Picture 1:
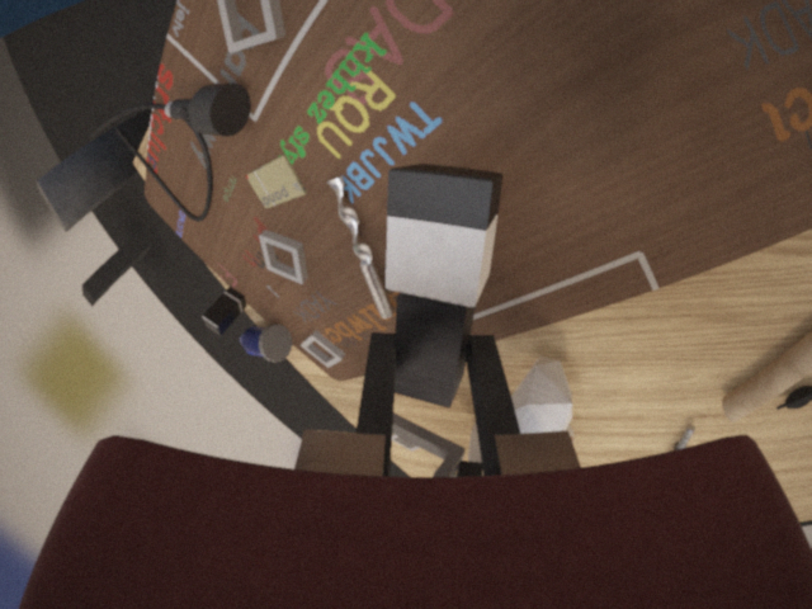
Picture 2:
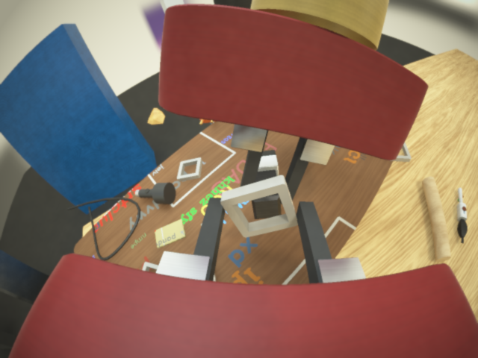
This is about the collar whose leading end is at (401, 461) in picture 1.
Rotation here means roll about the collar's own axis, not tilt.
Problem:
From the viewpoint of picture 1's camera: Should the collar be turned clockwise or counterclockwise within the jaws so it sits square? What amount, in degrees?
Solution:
Counterclockwise, 23°
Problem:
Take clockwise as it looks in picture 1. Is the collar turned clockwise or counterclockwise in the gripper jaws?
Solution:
Clockwise
